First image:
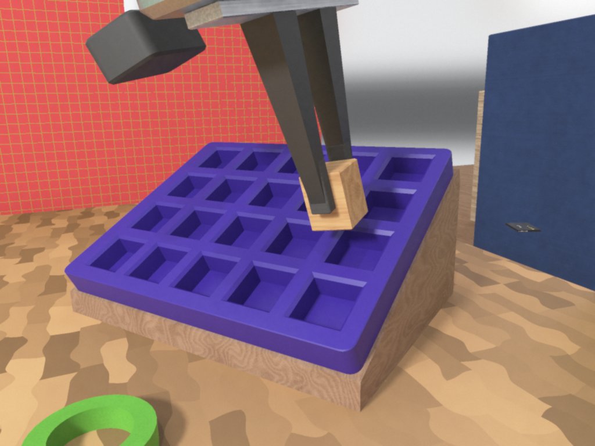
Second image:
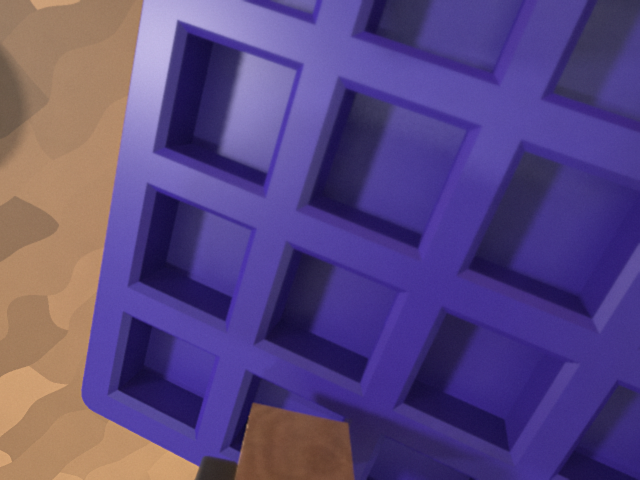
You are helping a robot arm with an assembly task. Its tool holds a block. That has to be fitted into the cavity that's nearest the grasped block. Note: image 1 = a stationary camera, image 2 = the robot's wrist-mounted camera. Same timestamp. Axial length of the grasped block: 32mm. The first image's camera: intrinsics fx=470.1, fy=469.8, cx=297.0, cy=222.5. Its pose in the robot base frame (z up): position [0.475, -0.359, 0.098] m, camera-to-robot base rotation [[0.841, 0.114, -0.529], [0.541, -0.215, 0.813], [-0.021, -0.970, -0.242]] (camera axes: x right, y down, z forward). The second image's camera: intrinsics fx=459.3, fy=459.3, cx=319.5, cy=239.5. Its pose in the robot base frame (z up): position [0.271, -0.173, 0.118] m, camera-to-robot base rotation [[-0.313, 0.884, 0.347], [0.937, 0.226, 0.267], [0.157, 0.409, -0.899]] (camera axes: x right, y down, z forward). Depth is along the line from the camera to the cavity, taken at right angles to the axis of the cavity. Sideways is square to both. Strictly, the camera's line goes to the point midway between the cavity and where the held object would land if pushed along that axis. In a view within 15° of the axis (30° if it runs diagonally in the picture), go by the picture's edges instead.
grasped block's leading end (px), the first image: (340, 222)
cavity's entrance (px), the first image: (356, 246)
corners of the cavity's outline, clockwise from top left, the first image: (344, 227), (390, 233), (371, 268), (323, 259)
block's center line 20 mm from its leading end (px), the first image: (332, 187)
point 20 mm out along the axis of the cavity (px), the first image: (349, 217)
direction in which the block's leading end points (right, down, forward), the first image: [0.25, 0.91, 0.32]
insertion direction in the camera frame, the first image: [0.25, 0.78, 0.58]
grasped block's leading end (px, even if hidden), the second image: (289, 452)
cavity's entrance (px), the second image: (281, 437)
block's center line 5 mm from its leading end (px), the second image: (288, 466)
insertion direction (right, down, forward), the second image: [0.27, -0.27, 0.92]
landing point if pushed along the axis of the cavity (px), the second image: (305, 420)
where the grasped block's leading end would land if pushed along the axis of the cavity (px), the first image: (345, 239)

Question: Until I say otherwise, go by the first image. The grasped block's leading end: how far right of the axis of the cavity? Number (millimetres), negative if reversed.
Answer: -5.2

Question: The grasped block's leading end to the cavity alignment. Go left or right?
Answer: right

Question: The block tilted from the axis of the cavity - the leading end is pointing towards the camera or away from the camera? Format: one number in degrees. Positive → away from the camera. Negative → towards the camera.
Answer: -17

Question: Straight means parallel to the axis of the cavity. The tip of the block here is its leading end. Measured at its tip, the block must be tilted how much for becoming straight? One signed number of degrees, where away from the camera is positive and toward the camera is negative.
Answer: +17°

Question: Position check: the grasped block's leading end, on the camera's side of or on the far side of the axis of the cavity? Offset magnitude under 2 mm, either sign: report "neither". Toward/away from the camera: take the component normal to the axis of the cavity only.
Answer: far side

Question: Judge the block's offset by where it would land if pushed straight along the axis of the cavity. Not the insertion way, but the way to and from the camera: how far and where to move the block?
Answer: 8.4 mm closer to the camera
